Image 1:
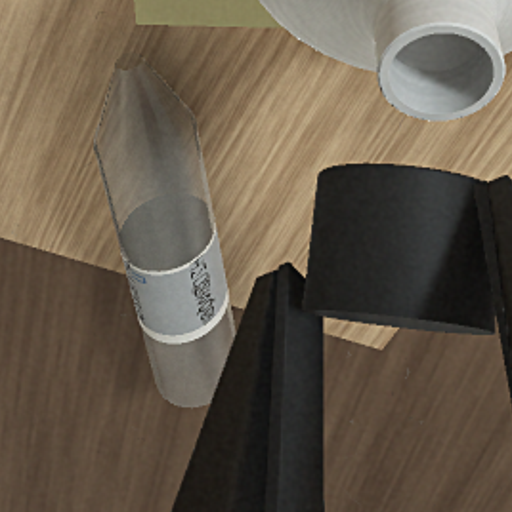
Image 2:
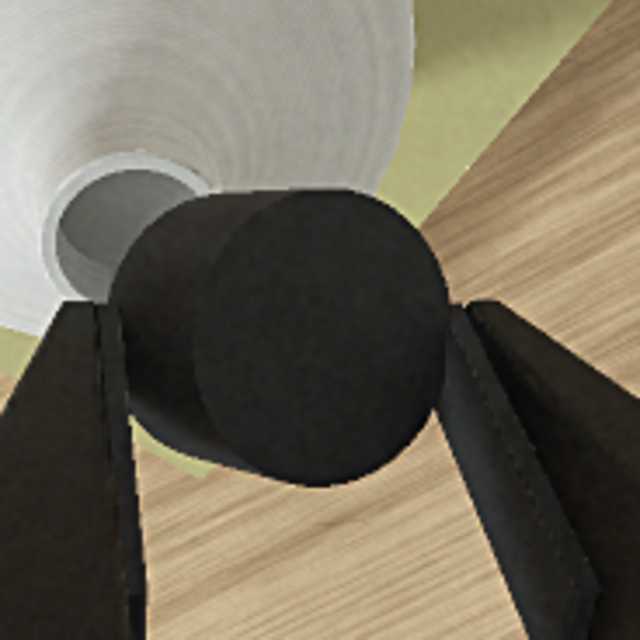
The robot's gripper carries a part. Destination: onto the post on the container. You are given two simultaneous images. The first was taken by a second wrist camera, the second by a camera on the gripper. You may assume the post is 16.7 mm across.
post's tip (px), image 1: x=441, y=74
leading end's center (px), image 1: x=407, y=183
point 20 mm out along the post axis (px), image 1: x=459, y=195
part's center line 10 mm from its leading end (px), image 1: x=400, y=275
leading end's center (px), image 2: x=225, y=327
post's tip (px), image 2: x=134, y=242
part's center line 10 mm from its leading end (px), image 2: x=292, y=335
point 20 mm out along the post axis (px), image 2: x=149, y=358
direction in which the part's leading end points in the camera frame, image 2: [-0.36, -0.09, 0.93]
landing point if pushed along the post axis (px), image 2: x=207, y=241
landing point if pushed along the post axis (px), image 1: x=399, y=94

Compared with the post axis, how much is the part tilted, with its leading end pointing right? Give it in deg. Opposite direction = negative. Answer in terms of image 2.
-26.2

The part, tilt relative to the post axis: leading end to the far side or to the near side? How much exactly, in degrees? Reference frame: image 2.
21.3° to the far side

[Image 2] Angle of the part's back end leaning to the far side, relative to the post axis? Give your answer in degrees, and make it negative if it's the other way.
-21.3

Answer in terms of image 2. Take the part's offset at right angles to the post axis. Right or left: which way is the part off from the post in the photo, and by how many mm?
Right, 6.2 mm

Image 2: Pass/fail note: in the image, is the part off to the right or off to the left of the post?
Off to the right
